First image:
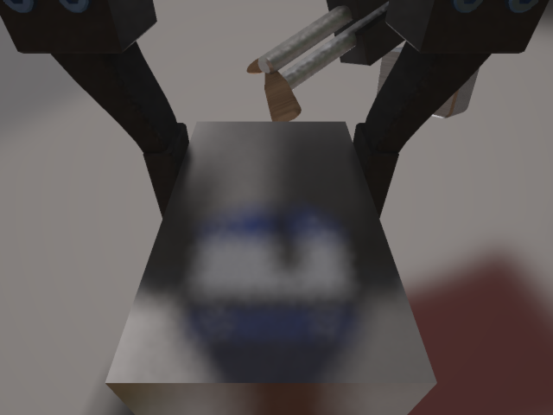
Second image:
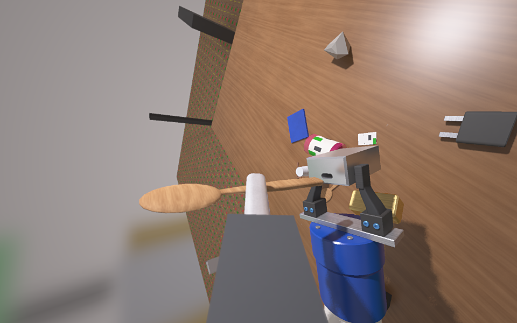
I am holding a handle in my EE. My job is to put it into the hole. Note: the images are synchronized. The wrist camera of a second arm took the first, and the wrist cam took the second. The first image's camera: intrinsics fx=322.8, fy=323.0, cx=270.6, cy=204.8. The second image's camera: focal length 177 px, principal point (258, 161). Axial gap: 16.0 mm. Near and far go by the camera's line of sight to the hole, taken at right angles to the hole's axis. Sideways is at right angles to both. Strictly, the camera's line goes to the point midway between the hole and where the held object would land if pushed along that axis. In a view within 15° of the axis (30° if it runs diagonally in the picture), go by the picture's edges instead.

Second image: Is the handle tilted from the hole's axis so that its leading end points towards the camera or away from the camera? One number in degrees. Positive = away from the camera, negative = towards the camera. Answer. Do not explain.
0
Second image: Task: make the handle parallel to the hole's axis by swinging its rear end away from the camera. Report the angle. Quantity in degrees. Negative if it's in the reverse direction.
0
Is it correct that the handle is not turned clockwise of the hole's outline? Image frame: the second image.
No
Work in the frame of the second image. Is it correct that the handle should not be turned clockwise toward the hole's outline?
Yes
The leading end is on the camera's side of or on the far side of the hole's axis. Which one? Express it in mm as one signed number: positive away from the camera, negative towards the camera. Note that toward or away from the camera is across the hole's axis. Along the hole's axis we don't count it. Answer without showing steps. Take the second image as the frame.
-3.9
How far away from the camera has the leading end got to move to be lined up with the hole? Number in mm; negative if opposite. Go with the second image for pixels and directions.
3.9
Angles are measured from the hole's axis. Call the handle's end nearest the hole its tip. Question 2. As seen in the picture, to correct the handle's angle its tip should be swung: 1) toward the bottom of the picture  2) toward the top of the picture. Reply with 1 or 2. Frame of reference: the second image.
2
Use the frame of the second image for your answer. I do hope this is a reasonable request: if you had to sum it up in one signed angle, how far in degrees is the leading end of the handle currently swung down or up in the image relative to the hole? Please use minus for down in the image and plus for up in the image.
-10°
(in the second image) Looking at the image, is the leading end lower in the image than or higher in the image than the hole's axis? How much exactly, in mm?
Lower, 1.8 mm
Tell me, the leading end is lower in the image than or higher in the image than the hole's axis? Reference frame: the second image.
Lower
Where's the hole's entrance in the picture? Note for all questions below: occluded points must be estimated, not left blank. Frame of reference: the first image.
(275, 143)
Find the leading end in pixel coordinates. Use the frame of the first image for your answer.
(287, 117)
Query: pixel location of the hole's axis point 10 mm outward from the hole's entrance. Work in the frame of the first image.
(275, 126)
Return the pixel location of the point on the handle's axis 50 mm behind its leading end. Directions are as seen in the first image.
(275, 84)
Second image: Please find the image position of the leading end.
(320, 180)
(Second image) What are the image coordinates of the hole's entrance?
(326, 176)
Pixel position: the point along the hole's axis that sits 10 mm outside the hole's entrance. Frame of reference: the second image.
(320, 178)
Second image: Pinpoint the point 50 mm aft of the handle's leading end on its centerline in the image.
(274, 186)
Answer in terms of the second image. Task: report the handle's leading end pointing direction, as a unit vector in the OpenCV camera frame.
[0.85, -0.02, 0.52]
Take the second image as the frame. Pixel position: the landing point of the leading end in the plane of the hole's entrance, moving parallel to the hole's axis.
(330, 176)
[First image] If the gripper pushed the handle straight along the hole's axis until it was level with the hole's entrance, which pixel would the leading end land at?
(289, 142)
